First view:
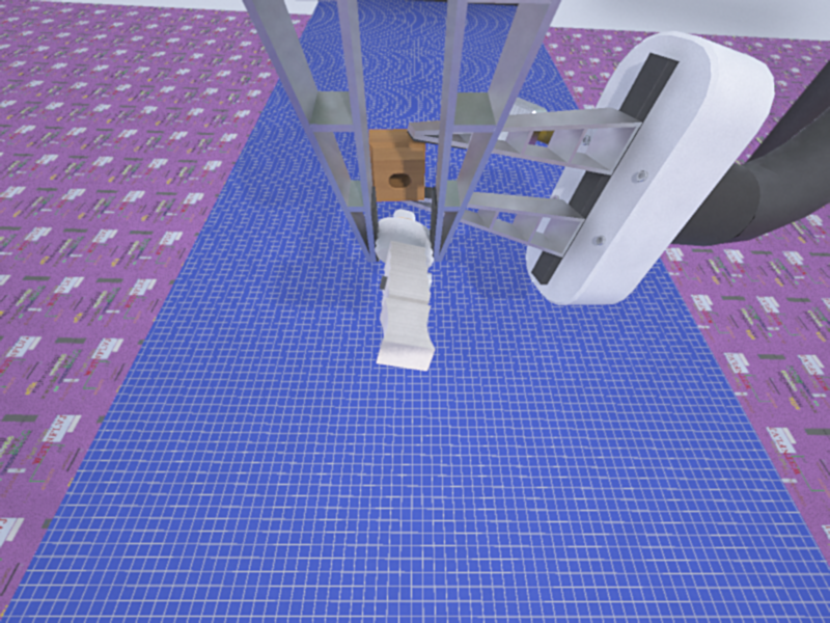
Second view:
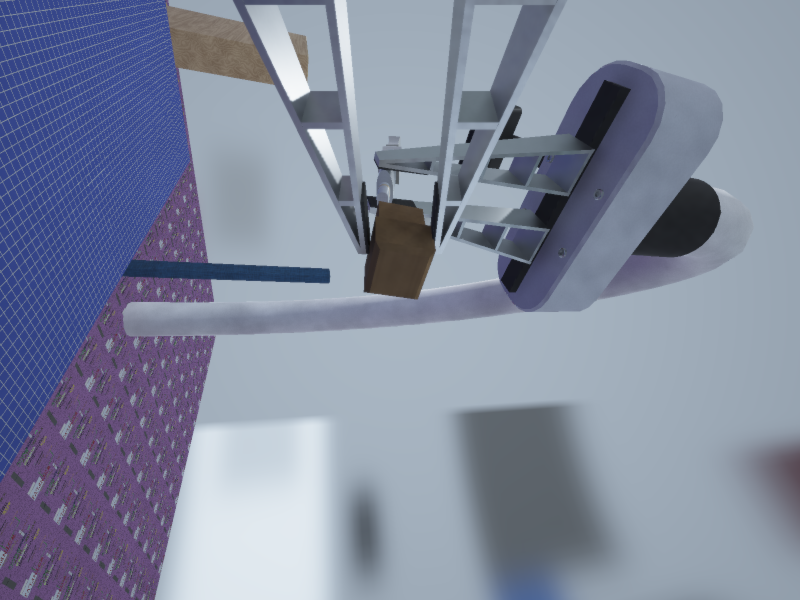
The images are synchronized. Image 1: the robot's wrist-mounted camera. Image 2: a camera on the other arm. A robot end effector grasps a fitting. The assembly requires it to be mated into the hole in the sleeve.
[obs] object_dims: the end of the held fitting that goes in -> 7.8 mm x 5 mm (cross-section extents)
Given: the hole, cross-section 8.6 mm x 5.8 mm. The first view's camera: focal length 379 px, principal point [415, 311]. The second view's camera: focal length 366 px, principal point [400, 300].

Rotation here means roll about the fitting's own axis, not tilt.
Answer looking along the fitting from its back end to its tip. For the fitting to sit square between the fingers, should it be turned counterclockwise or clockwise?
counterclockwise

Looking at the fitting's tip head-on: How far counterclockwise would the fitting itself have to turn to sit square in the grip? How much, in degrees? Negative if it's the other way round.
-13
